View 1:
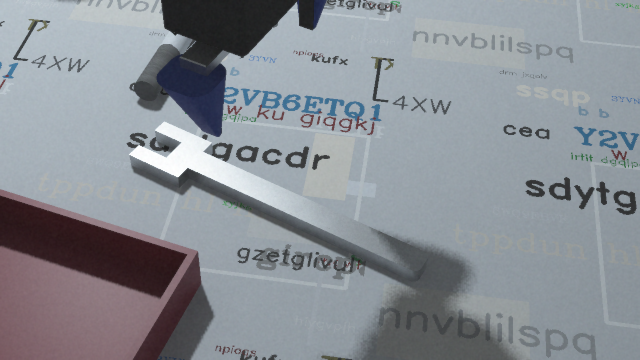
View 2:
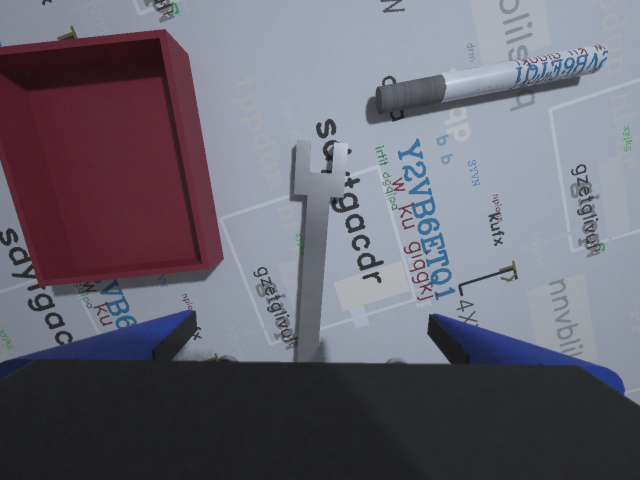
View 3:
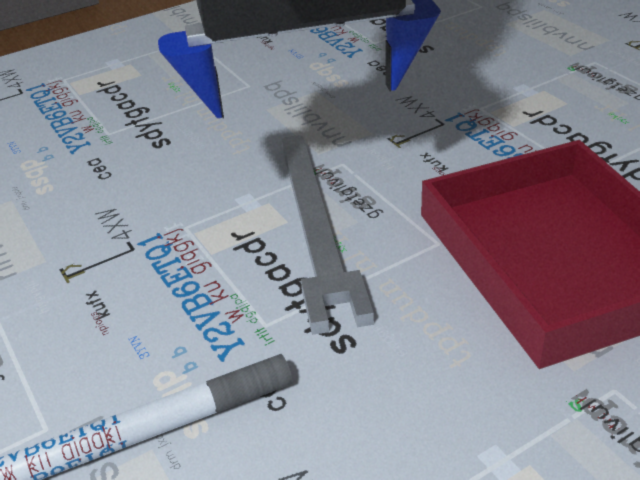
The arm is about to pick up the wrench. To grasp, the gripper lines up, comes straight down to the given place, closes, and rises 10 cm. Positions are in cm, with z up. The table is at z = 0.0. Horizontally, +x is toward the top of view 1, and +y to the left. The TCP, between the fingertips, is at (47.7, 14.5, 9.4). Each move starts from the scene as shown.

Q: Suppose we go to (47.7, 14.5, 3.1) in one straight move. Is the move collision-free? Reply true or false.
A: true

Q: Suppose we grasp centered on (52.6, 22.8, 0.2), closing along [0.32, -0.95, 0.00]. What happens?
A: A finger catches its edge, and pushes it aside.
